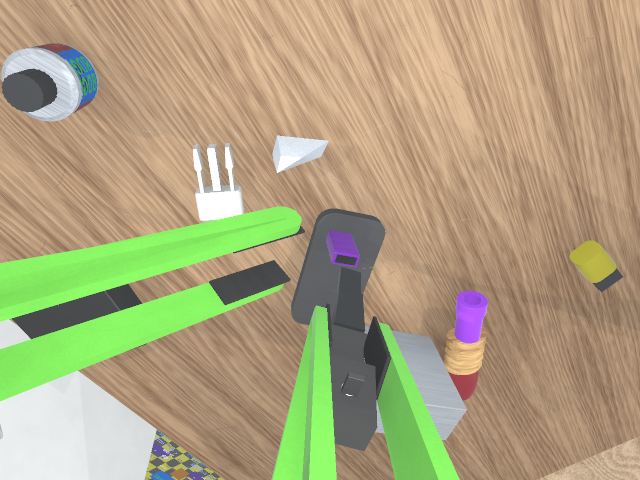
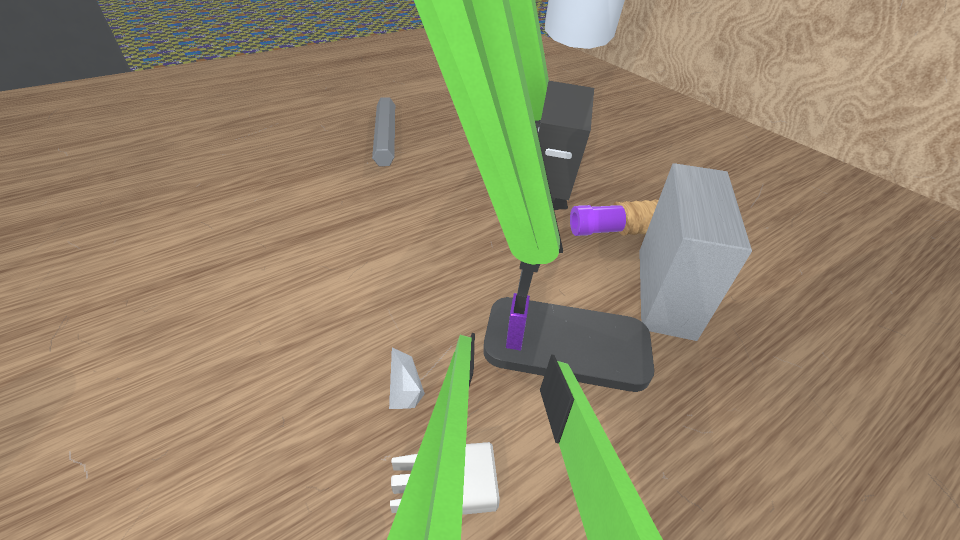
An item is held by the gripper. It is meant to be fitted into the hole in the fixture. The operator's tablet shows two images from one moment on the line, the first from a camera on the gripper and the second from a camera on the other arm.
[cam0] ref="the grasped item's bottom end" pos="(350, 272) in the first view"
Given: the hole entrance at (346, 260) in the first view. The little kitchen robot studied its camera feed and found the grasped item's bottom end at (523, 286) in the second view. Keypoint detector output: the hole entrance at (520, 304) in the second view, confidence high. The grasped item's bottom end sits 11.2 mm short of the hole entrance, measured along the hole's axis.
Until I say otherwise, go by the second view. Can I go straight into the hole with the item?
No. Swing the item's tail end 3° to the left and 12° further from the camera, pivoting on its tip. Then push it straight in.
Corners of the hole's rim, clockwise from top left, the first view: (337, 254), (357, 257), (354, 265), (334, 262)
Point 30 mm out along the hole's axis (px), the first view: (357, 296)
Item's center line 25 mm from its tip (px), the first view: (348, 305)
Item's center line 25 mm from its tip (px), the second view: (532, 250)
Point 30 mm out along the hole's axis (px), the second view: (528, 252)
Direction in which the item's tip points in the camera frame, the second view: [-0.05, 0.56, 0.82]
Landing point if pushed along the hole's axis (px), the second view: (520, 304)
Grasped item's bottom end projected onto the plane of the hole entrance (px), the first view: (345, 260)
